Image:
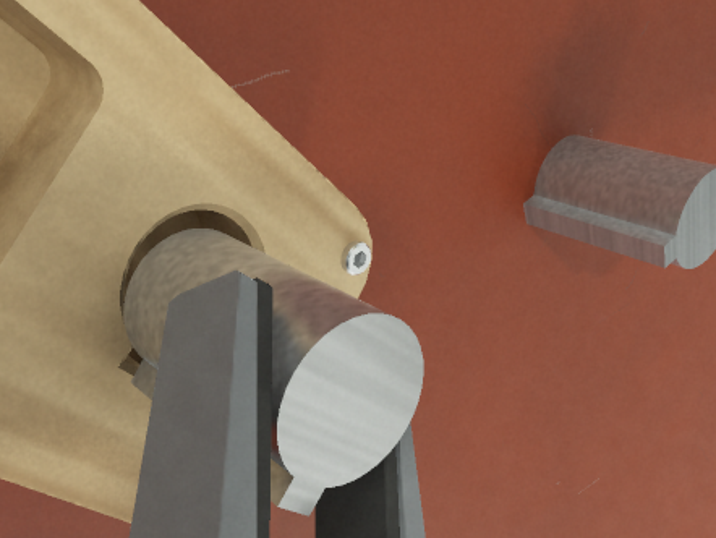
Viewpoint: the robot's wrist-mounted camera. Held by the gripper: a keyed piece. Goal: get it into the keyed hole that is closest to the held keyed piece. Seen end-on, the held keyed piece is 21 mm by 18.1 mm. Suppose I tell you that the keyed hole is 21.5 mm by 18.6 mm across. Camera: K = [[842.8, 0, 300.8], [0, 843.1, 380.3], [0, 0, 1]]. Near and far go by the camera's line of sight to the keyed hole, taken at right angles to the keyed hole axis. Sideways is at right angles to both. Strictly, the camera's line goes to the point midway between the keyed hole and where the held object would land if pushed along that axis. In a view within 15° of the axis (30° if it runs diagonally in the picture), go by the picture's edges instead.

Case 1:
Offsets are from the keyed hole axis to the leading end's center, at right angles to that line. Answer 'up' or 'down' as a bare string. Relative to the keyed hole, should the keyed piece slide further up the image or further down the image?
up
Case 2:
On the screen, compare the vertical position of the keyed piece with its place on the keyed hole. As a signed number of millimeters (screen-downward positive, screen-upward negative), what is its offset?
+2 mm
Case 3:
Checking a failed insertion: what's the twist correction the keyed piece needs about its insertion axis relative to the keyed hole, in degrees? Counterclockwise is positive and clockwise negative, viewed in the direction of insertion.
-5°
